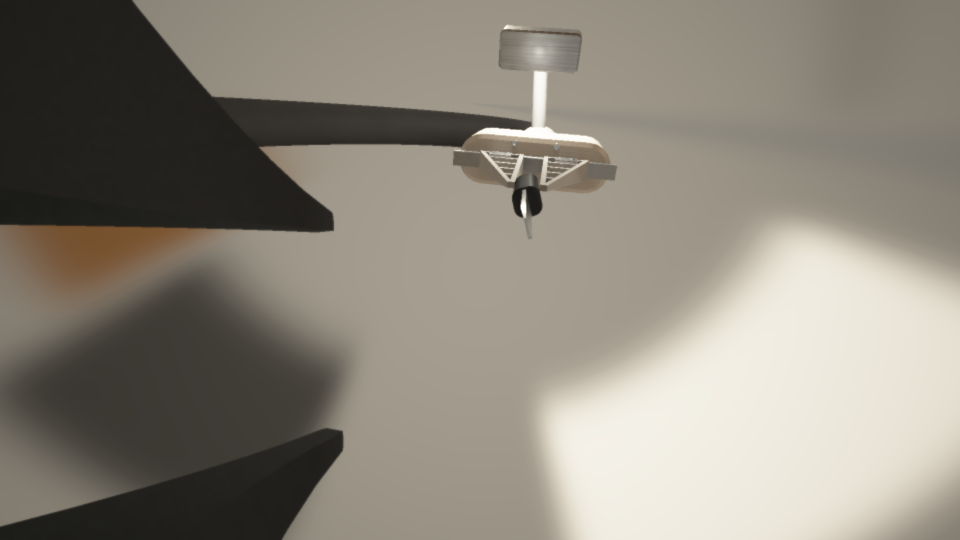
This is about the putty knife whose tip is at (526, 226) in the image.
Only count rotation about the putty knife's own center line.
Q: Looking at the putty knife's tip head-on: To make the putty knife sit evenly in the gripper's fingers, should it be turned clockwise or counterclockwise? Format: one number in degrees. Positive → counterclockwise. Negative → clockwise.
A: -18

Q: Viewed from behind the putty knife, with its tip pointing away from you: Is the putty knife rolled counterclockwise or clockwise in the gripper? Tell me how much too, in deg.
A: clockwise, 18 degrees

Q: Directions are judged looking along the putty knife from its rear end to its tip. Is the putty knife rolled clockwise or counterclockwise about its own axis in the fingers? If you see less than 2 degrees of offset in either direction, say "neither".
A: clockwise
